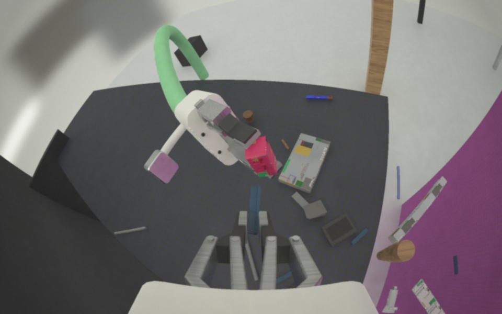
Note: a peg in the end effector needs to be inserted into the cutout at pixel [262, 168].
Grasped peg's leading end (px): [255, 187]
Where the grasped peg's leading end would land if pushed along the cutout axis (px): [255, 165]
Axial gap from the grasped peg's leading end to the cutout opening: 20 mm
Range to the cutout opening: 17.9 cm

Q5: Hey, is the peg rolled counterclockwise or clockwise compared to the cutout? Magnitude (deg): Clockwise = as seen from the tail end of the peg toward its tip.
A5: Hard to tell from this view: probably between 36 deg clockwise and 14 deg counterclockwise. I'd look again from closer, or from another side.

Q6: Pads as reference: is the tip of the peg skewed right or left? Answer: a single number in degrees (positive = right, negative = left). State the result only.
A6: 4
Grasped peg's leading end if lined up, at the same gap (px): [263, 189]

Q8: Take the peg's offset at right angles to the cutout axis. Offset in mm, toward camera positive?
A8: 5 mm

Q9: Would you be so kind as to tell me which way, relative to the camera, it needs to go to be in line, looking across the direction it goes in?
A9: Away from the camera
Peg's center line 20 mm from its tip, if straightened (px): [255, 210]
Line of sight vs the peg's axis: 64 deg

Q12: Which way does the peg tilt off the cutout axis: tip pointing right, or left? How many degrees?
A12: 4 deg right
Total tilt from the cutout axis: 5 deg
